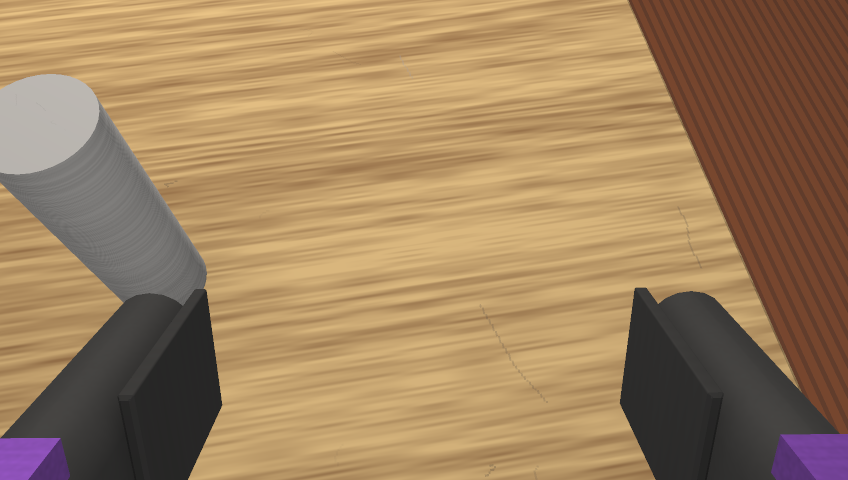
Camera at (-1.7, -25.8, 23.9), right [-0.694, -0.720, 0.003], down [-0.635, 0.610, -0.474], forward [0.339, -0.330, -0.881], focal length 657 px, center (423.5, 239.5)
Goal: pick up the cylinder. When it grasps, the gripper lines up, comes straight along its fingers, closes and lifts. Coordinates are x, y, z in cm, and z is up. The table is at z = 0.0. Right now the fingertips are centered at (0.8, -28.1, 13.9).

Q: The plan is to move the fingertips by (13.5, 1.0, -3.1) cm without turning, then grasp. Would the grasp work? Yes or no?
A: No
